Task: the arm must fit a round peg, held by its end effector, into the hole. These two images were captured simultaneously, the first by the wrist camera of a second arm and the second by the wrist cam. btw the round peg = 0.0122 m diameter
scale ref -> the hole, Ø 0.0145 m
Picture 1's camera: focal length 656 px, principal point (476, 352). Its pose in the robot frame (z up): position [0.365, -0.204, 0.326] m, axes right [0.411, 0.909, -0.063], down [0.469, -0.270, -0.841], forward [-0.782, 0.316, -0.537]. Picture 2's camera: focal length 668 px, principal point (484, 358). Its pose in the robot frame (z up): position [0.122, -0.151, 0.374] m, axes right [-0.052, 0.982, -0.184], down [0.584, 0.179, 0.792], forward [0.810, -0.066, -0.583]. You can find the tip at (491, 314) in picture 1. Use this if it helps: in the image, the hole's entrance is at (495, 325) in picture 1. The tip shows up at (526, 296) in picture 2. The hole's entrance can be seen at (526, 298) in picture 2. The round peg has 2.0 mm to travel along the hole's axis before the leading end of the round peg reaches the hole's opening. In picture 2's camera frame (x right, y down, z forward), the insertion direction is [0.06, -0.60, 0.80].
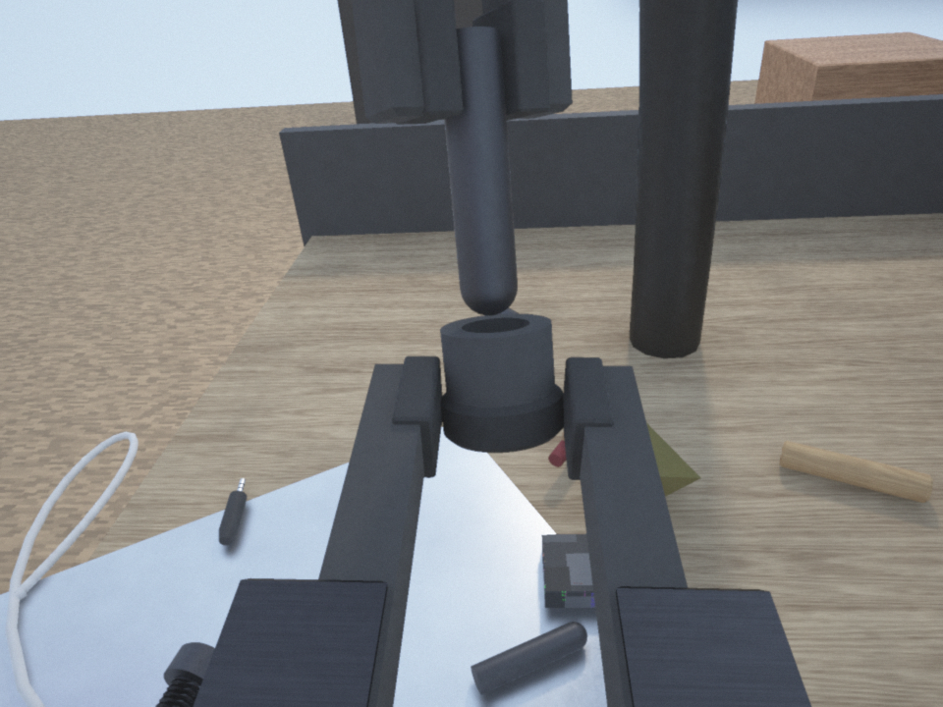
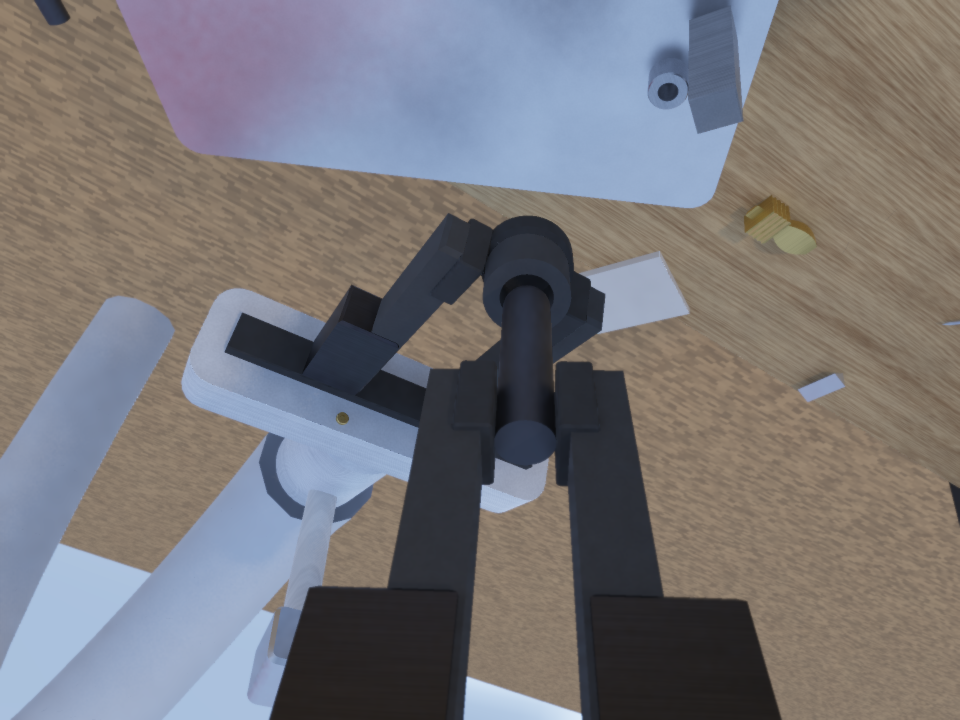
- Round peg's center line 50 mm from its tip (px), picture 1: (470, 61)
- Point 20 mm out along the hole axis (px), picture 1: (488, 229)
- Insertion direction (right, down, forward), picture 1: [0.08, 0.97, 0.25]
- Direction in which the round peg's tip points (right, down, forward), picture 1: [0.08, 0.97, 0.25]
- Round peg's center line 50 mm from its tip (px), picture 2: (525, 426)
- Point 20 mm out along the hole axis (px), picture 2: (526, 341)
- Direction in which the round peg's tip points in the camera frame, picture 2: [0.06, -0.60, 0.80]
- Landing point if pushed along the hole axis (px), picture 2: (526, 292)
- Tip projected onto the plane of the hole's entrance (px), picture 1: (491, 324)
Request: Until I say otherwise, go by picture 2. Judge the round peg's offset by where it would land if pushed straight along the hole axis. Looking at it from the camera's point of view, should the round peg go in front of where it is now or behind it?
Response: behind
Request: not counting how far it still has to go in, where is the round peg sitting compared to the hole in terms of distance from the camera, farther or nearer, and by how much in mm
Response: nearer, 1.6 mm
